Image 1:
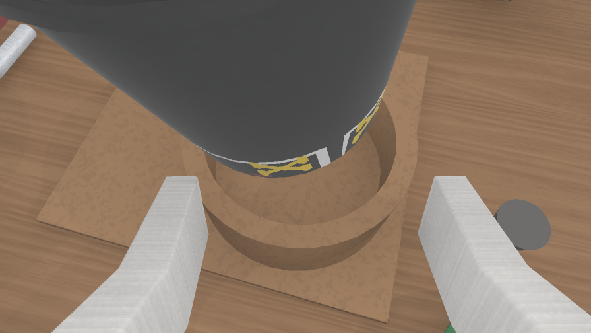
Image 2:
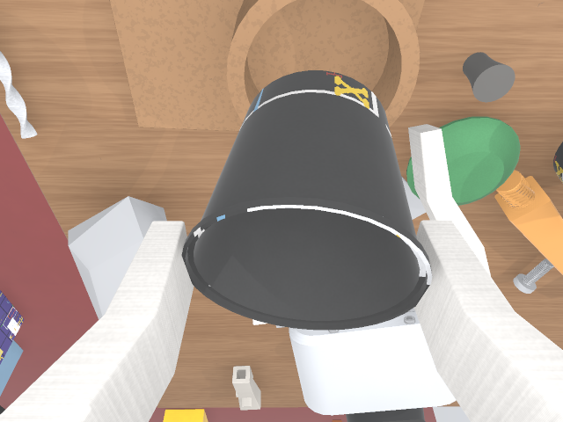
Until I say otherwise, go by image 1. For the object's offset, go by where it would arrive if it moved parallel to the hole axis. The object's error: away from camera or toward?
Toward the camera.
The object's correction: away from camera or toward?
Away from the camera.
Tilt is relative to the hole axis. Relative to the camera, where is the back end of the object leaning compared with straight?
Toward the camera
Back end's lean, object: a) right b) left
b
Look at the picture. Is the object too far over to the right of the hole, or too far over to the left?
left
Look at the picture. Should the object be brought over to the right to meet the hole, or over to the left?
right
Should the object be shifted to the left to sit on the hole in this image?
No
